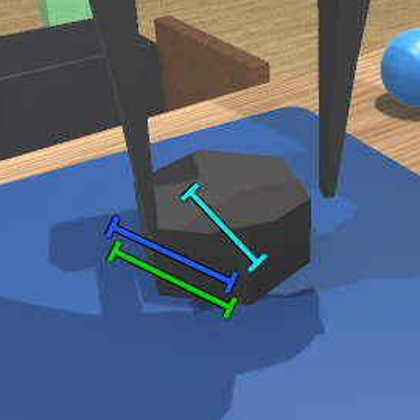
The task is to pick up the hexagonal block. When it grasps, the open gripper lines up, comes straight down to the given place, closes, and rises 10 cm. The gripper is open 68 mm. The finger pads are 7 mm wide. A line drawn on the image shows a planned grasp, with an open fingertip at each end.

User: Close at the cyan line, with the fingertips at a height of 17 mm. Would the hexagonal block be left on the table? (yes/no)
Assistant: yes
